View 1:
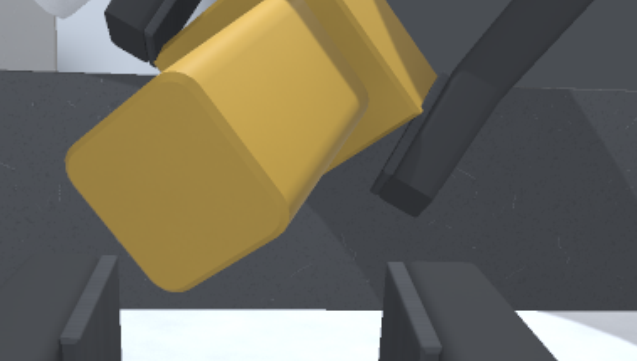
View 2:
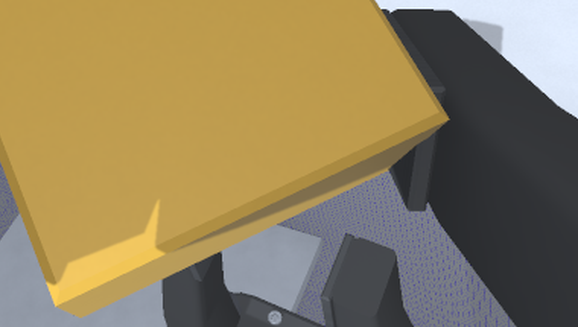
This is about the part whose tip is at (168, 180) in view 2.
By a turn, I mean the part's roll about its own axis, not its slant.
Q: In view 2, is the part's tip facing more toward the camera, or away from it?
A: away
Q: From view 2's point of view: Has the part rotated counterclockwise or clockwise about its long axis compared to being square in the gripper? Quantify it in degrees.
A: counterclockwise, 26°
